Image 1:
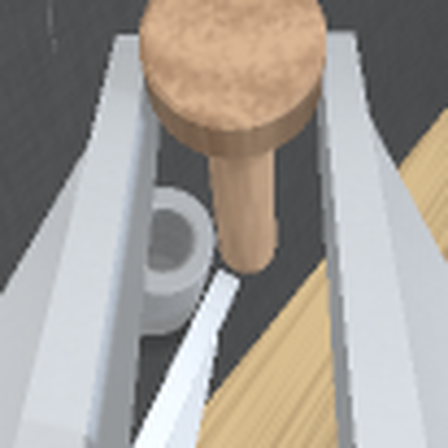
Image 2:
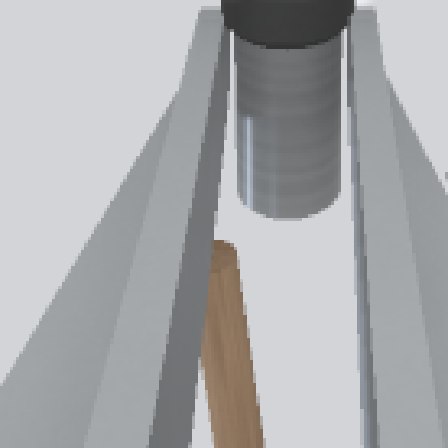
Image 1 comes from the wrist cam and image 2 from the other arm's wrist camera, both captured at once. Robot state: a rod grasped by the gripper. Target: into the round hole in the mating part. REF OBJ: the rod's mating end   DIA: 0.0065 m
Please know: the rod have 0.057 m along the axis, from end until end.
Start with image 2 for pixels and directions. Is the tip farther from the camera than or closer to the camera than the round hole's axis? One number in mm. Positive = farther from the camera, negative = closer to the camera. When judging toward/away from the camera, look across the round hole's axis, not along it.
+1.7
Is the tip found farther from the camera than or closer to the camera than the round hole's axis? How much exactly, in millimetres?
farther, 1.7 mm
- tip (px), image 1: (247, 243)
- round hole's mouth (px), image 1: (162, 238)
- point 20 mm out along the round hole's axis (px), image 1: (171, 185)
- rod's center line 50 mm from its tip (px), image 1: (234, 69)
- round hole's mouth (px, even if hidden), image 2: (288, 188)
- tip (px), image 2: (211, 256)
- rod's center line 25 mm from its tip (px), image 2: (236, 428)
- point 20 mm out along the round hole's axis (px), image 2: (289, 327)
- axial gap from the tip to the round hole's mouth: 10.4 mm
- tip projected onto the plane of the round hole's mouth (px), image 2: (209, 183)
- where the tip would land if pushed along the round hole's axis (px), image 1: (238, 268)
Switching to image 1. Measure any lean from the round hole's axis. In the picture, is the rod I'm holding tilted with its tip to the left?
No
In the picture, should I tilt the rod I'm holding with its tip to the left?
Yes
